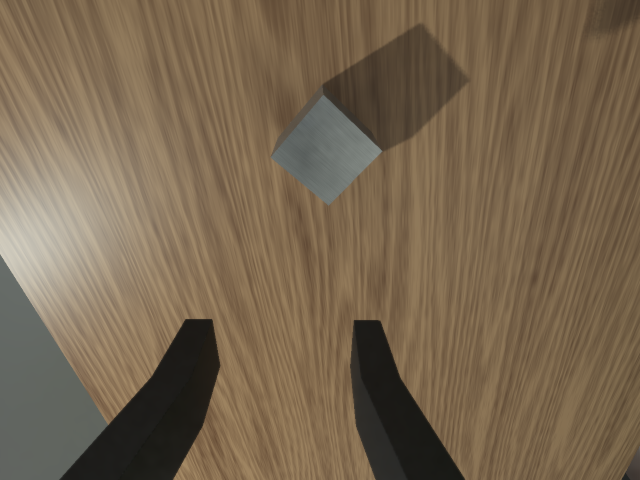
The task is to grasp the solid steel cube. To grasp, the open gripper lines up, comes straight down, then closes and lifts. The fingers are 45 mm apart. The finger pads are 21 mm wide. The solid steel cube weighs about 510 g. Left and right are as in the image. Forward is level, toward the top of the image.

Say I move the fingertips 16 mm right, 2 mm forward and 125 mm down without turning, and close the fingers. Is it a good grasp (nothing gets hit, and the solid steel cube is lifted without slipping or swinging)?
No.

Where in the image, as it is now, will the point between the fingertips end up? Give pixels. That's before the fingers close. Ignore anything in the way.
(325, 193)

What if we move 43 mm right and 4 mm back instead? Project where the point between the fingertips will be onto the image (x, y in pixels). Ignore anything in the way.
(412, 351)

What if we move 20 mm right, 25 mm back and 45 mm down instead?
(336, 312)
